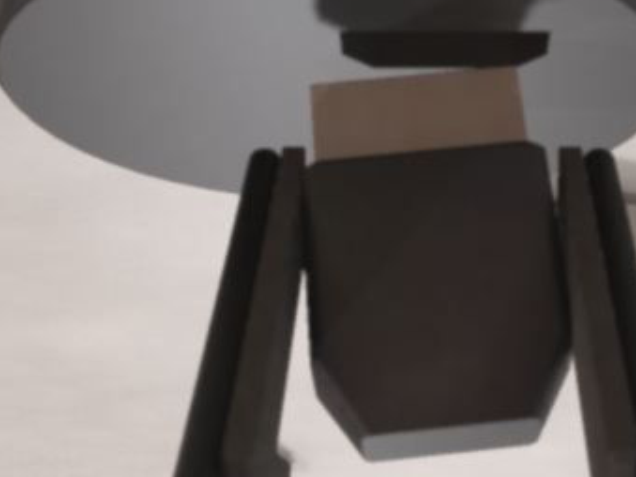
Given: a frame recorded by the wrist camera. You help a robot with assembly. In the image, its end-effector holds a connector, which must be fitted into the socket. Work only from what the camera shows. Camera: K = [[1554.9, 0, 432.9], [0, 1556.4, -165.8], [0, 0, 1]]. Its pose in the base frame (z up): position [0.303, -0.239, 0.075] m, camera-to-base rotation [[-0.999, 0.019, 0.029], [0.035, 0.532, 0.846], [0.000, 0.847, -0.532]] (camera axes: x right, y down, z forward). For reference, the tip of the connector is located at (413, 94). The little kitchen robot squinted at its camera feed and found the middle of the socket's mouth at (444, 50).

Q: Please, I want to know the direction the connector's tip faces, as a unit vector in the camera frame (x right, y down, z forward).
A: [-0.10, -0.79, 0.60]
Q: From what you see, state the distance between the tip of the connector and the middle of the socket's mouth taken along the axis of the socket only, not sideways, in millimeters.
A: 4.6 mm
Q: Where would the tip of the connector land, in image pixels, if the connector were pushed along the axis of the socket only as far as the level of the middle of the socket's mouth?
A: (414, 49)
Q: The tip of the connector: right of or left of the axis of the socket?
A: Left
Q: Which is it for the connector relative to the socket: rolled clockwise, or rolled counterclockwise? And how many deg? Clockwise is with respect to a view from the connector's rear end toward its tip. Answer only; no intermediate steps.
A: 0.0°
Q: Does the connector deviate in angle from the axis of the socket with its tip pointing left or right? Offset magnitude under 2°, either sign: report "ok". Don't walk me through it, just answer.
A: Left
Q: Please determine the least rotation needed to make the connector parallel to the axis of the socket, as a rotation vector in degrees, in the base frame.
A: [-5, 6, 0]
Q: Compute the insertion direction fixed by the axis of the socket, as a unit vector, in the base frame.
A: [0.00, 0.00, -1.00]
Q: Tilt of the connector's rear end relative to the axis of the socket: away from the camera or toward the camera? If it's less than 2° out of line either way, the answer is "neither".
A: Toward
